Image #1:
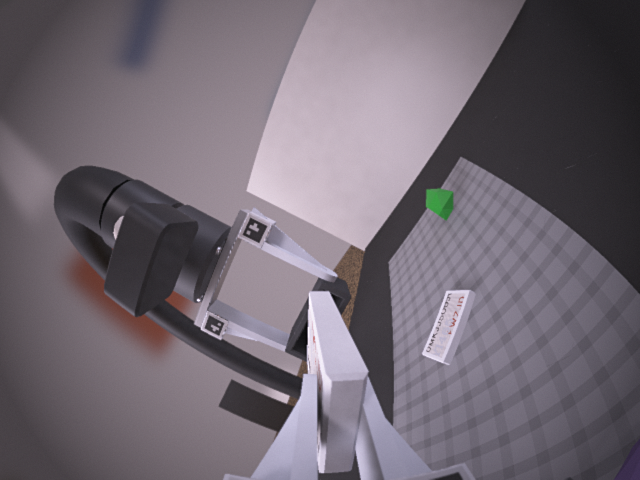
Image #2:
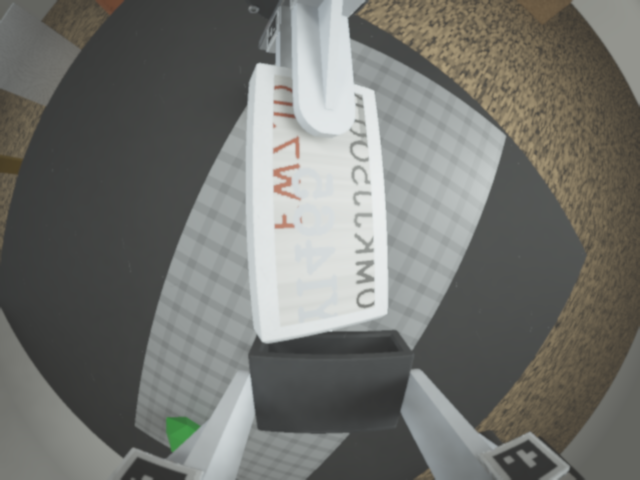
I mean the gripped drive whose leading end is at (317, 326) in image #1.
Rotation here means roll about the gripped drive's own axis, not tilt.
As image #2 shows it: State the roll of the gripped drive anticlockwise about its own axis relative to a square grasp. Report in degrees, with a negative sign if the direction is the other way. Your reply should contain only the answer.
0
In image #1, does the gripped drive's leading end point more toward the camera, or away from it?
away
